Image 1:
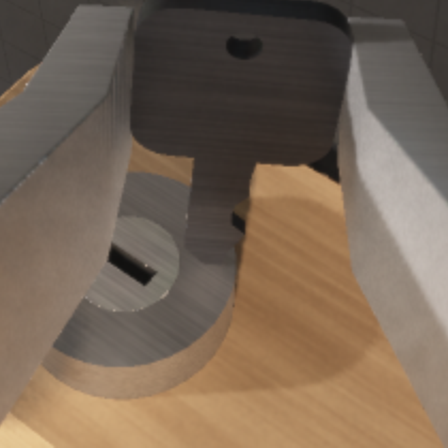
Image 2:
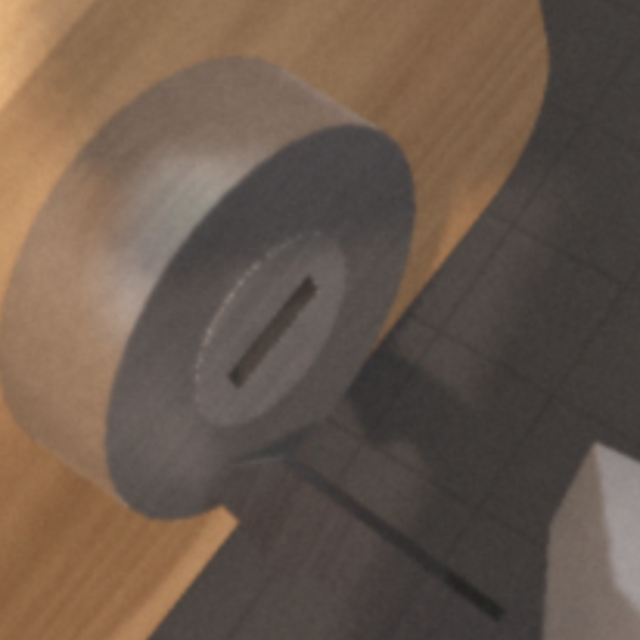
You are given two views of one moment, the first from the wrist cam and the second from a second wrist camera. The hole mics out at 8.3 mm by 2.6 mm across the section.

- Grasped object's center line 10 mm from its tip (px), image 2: [344, 565]
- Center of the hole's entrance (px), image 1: [125, 262]
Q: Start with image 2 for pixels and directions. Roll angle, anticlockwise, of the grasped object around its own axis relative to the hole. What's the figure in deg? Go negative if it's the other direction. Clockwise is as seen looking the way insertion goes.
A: 33
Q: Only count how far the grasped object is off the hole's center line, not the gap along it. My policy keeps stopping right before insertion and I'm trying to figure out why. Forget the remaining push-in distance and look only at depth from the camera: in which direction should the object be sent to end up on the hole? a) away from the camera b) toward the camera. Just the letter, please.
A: b
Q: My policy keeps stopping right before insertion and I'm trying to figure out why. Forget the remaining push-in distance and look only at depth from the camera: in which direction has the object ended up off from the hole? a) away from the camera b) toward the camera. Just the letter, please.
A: a
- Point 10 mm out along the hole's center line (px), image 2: [398, 415]
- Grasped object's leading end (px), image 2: [226, 478]
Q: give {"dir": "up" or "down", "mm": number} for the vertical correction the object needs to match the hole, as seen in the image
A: {"dir": "up", "mm": 10}
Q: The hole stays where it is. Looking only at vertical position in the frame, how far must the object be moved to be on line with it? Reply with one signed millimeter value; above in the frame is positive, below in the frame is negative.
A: +10 mm
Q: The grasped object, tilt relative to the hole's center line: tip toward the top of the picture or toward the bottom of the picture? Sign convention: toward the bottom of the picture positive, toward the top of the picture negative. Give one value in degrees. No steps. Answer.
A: -2
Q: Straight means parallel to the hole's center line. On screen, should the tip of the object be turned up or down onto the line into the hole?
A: down
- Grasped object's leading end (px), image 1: [212, 257]
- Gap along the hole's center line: 0 mm
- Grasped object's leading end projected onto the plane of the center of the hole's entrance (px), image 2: [222, 475]
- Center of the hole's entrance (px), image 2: [273, 332]
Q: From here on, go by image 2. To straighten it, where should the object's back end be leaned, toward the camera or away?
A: It should be leaned toward the camera.
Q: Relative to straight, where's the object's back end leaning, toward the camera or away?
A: It's leaning away from the camera.
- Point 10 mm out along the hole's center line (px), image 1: [122, 218]
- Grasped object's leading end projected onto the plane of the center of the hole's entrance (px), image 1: [212, 259]
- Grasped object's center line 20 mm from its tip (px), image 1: [227, 156]
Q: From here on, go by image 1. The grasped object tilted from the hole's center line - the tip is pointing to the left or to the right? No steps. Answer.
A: Left
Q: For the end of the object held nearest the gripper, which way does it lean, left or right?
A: right
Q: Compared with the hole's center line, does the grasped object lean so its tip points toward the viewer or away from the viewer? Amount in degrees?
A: Toward, 4°
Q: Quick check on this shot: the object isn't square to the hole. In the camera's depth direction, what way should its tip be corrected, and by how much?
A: Away from the camera, 4°
